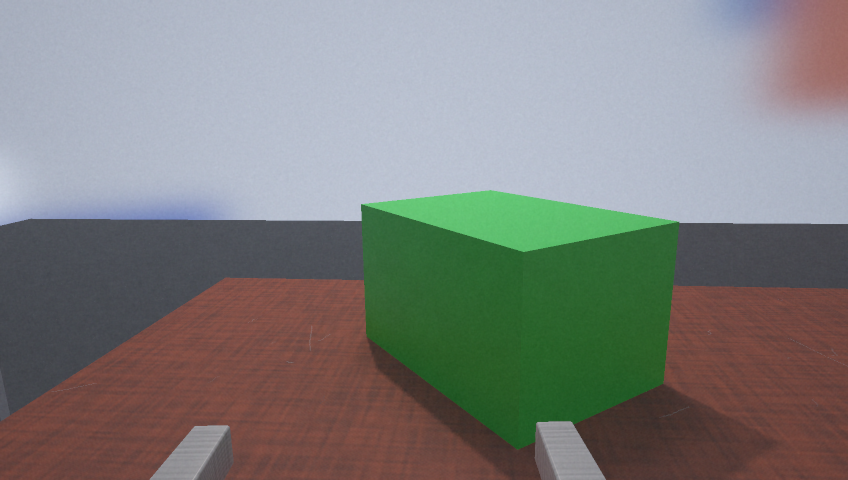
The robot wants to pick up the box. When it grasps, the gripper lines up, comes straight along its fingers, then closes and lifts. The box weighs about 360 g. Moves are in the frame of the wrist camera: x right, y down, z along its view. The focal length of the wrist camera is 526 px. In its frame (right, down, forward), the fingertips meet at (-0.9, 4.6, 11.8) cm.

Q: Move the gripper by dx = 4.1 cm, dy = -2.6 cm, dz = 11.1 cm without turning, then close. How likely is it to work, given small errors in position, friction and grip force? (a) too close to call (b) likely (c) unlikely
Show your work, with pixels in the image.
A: Open fingertips: (418, 286) and (575, 284)
Their height above the table: 7.2 cm
Way in: clear.
The fingers overlap it by 1.2 cm from their tips.
They meet a corner or a slope.
That's too steep for friction to hold.
Answer: c
